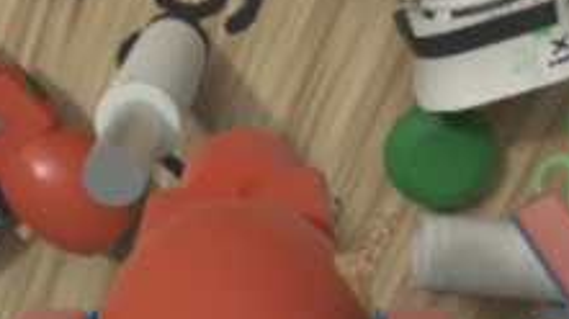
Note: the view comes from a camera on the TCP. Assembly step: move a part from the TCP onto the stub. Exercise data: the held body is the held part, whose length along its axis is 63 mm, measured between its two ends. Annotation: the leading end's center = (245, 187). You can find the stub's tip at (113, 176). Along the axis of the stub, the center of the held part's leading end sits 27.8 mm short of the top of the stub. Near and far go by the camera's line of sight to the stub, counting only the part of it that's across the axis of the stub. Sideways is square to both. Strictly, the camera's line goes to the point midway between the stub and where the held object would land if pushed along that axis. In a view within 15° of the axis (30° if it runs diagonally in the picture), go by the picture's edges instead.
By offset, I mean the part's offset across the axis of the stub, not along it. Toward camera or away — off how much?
17 mm toward the camera.
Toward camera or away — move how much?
17 mm away from the camera.
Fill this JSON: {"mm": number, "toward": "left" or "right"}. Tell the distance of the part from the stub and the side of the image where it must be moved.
{"mm": 21, "toward": "left"}
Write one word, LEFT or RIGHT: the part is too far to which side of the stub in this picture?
RIGHT
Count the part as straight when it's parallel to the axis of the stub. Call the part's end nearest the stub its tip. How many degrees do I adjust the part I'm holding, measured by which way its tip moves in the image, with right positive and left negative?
2°
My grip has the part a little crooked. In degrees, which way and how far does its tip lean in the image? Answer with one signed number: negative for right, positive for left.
2°
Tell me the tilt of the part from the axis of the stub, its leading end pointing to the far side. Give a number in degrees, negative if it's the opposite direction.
1
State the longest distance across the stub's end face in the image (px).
64 px
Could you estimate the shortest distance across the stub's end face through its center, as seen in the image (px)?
57 px
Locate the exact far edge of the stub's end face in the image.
(105, 203)
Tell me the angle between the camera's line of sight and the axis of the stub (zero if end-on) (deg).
24 degrees
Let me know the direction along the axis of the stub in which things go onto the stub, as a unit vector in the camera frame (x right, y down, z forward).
[-0.04, -0.41, 0.91]
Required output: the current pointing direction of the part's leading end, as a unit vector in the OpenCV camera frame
[-0.08, -0.40, 0.91]
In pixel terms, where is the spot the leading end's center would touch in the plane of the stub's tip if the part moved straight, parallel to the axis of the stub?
(254, 128)
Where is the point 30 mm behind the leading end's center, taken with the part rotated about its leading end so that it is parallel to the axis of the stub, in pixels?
(232, 277)
